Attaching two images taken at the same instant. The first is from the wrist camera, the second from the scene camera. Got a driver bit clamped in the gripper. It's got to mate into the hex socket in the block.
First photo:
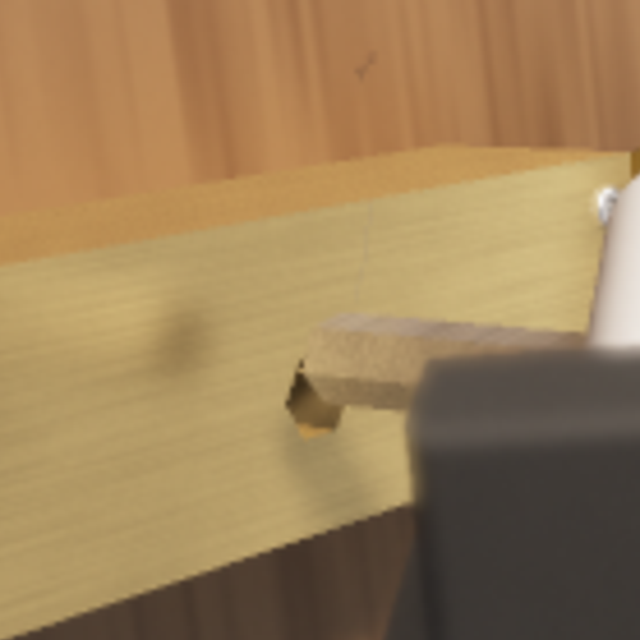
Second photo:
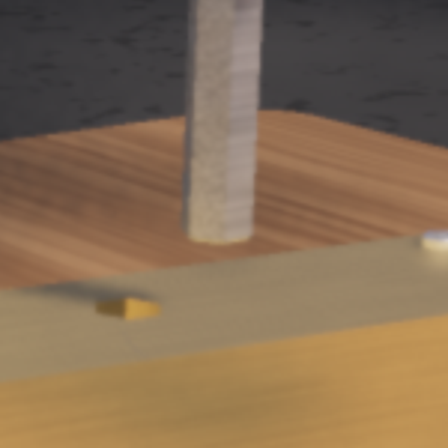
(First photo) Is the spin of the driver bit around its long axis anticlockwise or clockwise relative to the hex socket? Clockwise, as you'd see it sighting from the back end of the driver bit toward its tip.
anticlockwise
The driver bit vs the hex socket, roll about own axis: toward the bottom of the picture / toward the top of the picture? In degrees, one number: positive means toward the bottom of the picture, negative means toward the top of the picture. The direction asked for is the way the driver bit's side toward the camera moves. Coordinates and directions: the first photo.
9
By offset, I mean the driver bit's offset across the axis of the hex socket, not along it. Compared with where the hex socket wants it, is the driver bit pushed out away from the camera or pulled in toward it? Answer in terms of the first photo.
Pulled in
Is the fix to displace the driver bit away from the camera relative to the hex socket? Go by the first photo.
Yes
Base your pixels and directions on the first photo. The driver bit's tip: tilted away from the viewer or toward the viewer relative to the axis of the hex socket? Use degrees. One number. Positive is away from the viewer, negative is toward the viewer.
0
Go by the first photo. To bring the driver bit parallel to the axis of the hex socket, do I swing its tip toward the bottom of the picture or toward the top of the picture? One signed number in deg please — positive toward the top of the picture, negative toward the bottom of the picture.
0
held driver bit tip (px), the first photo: (329, 357)
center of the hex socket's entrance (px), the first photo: (318, 395)
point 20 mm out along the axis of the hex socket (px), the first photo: (480, 413)
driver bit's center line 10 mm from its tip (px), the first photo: (413, 365)
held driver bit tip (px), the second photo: (215, 236)
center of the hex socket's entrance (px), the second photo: (128, 308)
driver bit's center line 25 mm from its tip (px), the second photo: (224, 19)
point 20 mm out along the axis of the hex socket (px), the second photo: (133, 140)
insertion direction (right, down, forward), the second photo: [0.01, 0.97, 0.25]
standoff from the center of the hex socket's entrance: 9 mm
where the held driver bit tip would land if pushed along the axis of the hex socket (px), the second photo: (212, 313)
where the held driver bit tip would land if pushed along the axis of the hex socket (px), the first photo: (256, 349)
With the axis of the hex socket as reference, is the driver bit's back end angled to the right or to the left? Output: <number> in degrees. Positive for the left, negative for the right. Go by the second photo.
0
